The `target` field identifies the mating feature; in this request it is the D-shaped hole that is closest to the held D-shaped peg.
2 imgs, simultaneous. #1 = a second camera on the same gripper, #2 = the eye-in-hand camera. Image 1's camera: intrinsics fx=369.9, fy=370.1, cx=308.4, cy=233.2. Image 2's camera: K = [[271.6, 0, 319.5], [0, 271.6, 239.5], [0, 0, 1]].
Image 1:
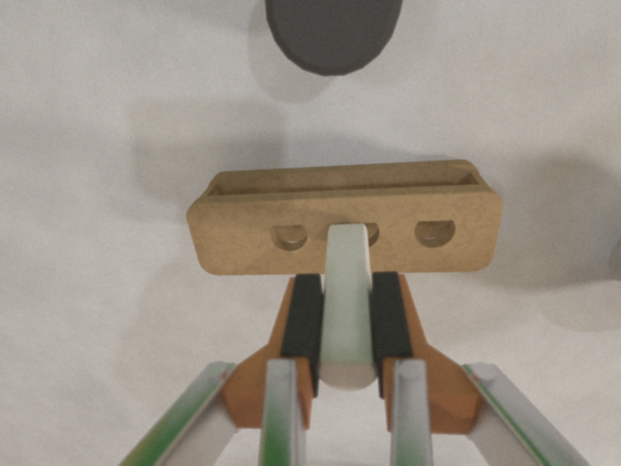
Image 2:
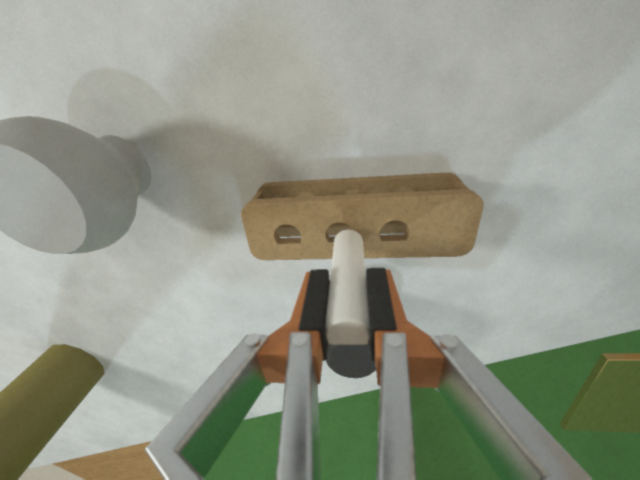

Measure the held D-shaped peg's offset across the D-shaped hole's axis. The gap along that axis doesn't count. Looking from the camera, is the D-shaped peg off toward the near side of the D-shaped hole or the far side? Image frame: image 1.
Near side

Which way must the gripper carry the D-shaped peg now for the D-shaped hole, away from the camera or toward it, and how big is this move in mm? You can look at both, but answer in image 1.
Away from the camera, 2.4 mm.

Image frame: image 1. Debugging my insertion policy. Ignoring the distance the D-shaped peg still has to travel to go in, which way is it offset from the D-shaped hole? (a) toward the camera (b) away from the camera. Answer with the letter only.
a

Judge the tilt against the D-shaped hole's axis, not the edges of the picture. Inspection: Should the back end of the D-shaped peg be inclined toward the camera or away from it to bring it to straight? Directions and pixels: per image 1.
The back end should be inclined 2° toward the camera.

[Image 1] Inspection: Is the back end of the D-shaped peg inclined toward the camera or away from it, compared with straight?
The back end is inclined 2° away from the camera.

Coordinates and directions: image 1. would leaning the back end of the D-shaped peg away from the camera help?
no

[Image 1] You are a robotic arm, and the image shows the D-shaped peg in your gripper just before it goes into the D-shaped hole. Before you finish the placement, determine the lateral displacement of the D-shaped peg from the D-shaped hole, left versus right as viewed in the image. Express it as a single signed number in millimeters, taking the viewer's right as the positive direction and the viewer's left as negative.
-4.9 mm

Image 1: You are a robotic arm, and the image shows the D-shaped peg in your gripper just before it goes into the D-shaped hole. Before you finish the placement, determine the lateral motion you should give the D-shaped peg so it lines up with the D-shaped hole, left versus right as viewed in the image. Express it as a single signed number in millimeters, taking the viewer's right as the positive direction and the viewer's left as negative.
+4.9 mm

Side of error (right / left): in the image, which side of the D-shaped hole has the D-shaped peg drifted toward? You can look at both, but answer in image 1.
Left
